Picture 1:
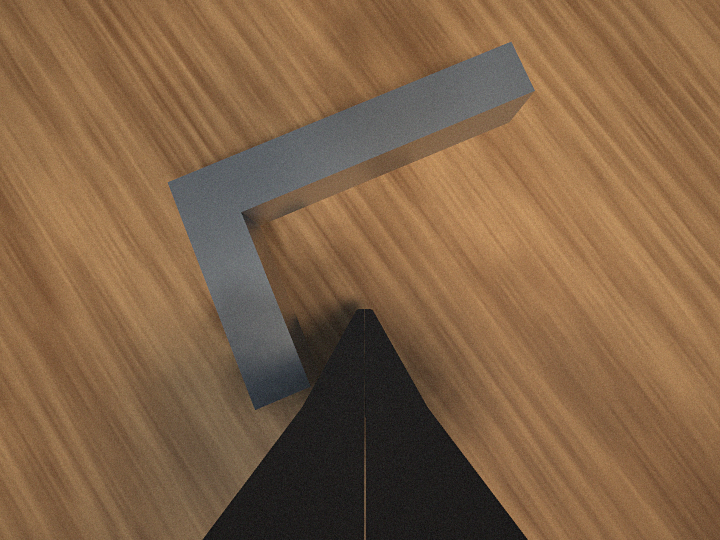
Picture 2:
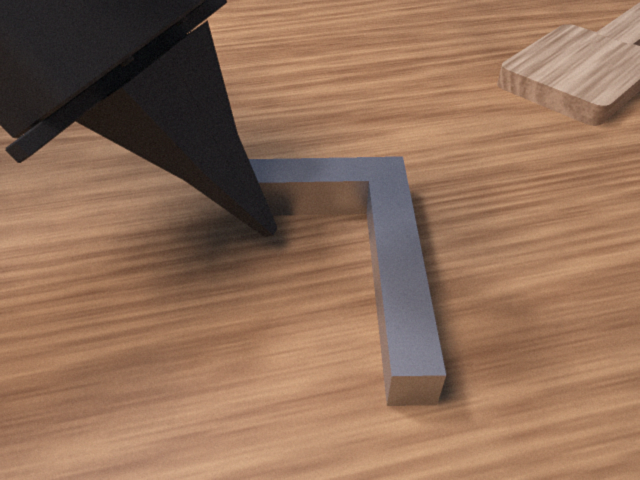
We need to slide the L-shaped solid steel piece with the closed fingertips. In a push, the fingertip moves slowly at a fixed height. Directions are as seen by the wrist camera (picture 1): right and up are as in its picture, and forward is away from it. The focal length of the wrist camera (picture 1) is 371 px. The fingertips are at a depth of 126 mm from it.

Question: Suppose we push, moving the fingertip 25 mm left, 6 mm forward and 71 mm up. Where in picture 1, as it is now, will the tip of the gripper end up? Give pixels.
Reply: [295, 113]

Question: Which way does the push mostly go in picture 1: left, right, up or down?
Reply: up

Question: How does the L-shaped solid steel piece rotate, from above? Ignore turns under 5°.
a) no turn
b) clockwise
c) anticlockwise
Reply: a

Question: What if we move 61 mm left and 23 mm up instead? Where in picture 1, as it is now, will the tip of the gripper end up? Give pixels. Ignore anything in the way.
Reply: [185, 246]
